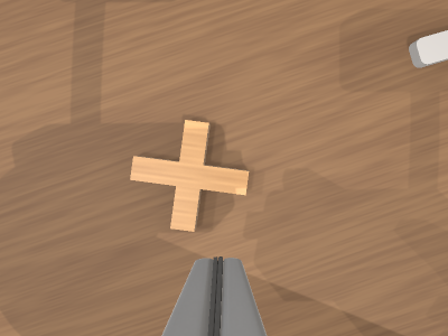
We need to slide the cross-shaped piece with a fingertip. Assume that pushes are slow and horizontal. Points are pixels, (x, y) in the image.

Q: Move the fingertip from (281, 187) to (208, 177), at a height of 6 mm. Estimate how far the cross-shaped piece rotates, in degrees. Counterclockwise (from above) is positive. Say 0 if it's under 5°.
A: 0
